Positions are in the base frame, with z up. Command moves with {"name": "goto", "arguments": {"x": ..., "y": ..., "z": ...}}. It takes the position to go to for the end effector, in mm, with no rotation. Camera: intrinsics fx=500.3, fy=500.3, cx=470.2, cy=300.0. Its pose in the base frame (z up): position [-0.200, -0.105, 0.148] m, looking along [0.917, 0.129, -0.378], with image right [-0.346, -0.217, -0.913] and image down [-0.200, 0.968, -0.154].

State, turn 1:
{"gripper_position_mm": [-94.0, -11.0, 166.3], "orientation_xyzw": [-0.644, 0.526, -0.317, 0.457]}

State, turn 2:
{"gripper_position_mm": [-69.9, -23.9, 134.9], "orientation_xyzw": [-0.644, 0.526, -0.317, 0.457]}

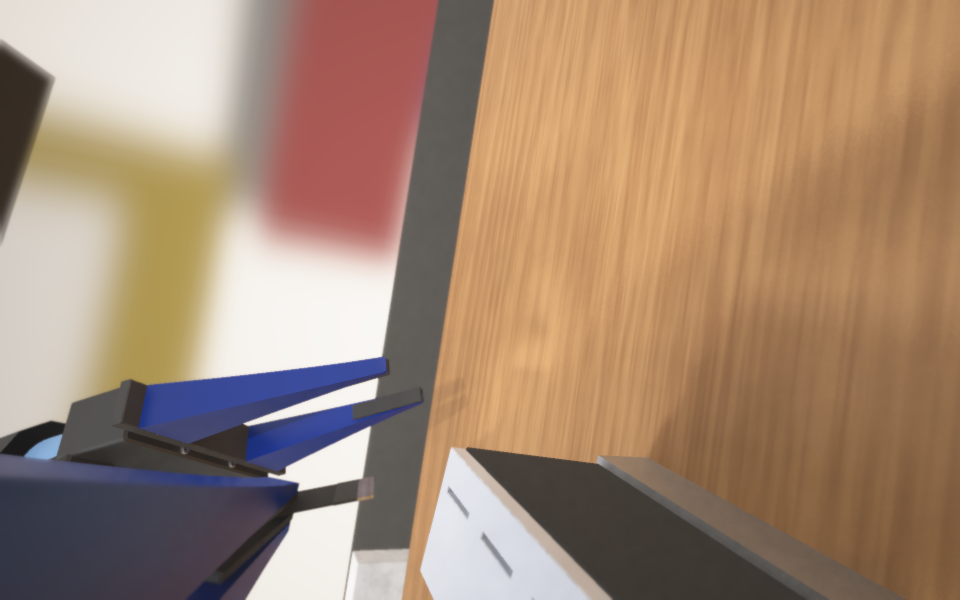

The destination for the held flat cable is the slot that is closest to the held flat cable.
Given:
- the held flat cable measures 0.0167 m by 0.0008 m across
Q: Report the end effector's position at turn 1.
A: [-94.0, -11.0, 166.3]
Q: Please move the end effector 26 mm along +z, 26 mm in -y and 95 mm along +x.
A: {"name": "goto", "arguments": {"x": 25.1, "y": -49.9, "z": 160.9}}
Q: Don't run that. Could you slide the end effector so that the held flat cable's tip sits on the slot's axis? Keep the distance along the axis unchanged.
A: {"name": "goto", "arguments": {"x": -67.5, "y": -19.9, "z": 135.2}}
